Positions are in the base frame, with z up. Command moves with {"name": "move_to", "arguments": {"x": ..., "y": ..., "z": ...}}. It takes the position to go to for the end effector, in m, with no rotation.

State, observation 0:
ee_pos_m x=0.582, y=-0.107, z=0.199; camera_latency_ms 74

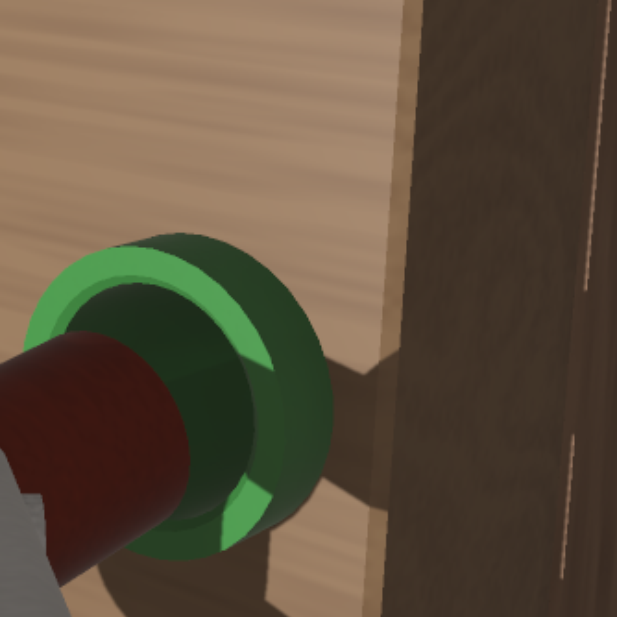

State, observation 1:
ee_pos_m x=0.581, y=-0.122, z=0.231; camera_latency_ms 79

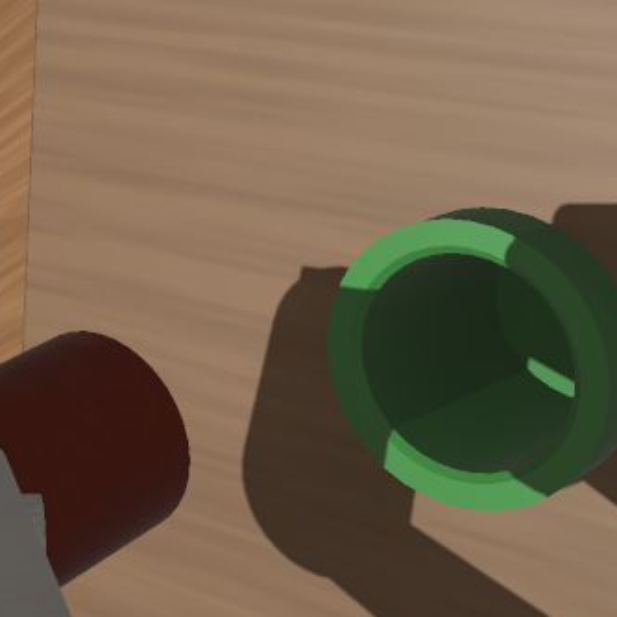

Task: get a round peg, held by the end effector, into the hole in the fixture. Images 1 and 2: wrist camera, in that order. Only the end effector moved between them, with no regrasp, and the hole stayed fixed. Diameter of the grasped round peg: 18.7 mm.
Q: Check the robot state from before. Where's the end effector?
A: x=0.581, y=-0.122, z=0.231
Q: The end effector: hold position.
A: {"name": "move_to", "arguments": {"x": 0.581, "y": -0.122, "z": 0.231}}
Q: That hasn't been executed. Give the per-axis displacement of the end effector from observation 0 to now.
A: x=-0.001, y=-0.015, z=0.032
